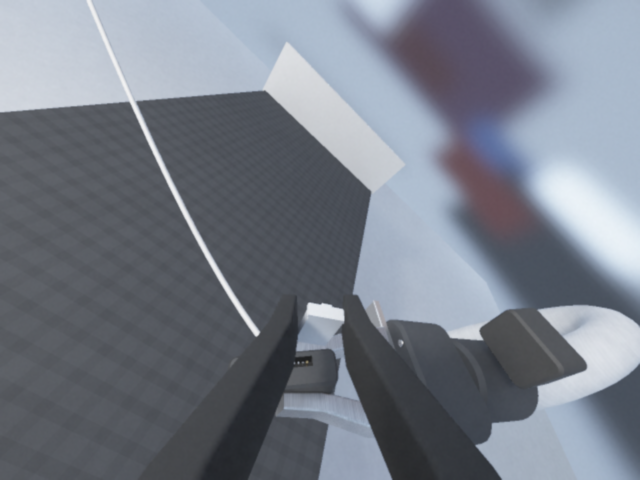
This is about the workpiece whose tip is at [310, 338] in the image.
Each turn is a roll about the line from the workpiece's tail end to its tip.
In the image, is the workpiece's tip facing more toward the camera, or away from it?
Away
